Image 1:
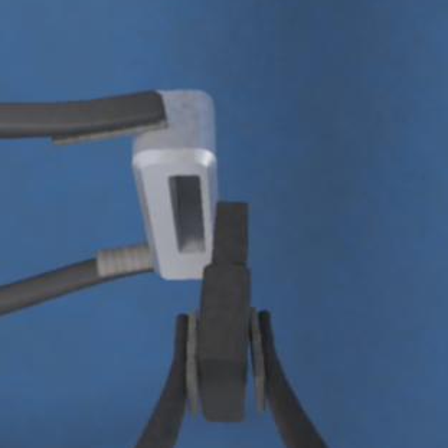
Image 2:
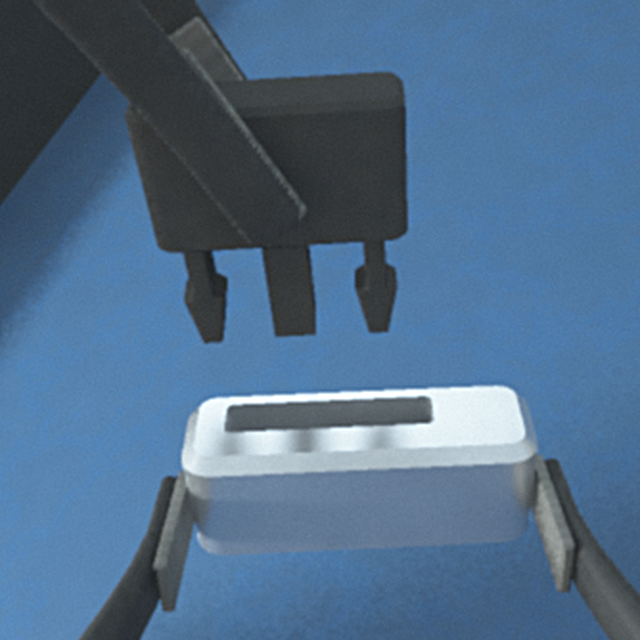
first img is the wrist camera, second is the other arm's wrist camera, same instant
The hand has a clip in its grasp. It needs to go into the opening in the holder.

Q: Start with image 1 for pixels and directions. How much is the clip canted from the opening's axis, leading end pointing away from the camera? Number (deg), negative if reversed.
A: 1

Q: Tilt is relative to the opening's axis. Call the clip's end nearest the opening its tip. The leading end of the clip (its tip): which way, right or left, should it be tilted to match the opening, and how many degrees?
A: Left, 6°

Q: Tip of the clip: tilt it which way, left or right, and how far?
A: 6° to the left

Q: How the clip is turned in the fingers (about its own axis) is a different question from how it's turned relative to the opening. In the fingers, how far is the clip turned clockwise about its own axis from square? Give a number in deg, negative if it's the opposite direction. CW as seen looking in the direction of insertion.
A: 0

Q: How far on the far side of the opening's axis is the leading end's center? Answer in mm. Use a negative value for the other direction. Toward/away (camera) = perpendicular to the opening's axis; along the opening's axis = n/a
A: -5.5
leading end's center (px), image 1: x=233, y=240
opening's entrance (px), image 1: x=188, y=217
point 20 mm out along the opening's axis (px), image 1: x=189, y=279
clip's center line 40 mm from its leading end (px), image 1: x=222, y=380
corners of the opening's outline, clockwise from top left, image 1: x=167, y=175, x=200, y=174, x=206, y=252, x=178, y=253
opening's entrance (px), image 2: x=329, y=413
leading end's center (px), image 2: x=296, y=324
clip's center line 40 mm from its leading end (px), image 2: x=268, y=113
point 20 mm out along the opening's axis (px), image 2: x=322, y=318
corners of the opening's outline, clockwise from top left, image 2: x=227, y=404, x=431, y=395, x=435, y=423, x=223, y=433
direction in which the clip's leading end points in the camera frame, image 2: [0.04, 0.68, 0.73]
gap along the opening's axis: 11.6 mm
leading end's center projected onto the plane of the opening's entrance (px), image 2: x=301, y=376
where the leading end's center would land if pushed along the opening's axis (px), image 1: x=231, y=204
